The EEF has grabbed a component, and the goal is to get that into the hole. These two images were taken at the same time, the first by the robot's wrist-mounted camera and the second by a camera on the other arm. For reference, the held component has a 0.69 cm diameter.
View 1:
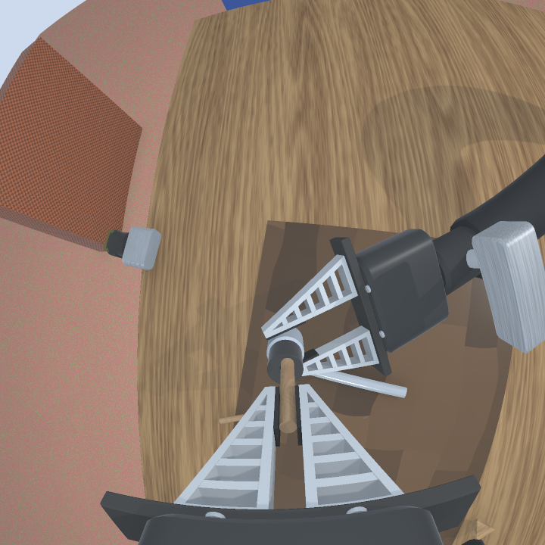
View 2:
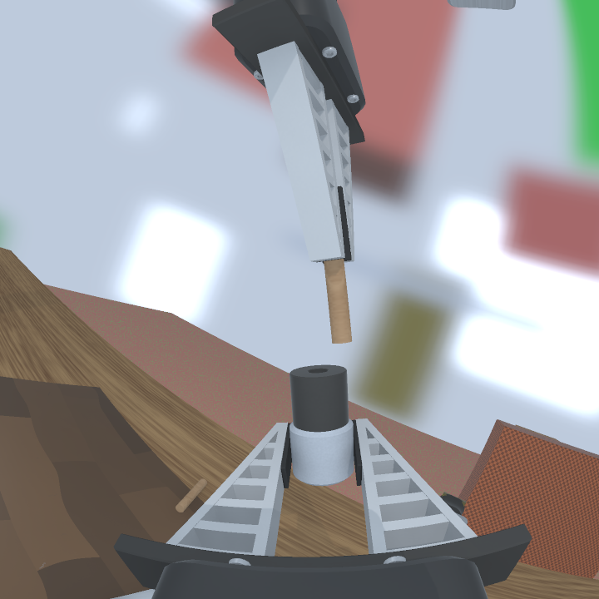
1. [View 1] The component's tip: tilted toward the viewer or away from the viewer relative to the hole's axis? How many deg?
2 degrees toward
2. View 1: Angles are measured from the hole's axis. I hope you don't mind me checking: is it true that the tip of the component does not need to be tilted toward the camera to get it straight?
Yes
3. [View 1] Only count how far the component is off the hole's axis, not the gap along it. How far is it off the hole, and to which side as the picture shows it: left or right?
1.1 mm to the right
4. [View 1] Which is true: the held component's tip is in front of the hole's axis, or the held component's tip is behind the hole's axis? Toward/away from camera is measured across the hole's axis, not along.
in front
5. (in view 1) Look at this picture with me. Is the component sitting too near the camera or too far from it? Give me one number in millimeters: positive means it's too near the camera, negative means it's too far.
+10.1 mm
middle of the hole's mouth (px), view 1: [285, 370]
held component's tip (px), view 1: [287, 363]
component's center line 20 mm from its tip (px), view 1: [287, 385]
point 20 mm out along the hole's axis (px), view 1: [284, 389]
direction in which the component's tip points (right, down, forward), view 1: [0.04, -0.24, 0.97]
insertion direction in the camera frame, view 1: [0.05, -0.20, 0.98]
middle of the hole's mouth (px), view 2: [318, 370]
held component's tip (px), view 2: [342, 342]
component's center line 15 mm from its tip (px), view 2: [337, 298]
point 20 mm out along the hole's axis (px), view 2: [314, 315]
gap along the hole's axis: 10.5 mm
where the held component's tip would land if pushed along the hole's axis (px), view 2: [343, 372]
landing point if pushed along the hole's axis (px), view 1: [287, 354]
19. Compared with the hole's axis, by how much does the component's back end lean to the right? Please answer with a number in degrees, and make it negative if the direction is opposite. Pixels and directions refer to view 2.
-2
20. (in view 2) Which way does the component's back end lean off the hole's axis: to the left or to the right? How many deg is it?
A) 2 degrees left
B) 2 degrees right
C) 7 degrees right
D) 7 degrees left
A
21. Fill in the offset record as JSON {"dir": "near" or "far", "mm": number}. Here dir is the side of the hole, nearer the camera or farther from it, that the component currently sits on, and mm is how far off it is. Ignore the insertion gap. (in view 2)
{"dir": "near", "mm": 4.8}
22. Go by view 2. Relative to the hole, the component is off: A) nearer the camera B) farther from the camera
A
